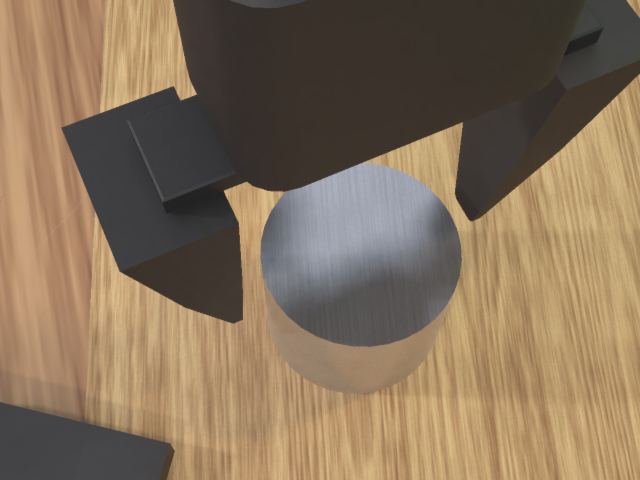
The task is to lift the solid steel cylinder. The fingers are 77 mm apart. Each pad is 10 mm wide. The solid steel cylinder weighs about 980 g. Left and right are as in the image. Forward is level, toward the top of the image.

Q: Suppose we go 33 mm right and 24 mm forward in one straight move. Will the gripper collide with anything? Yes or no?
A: Yes
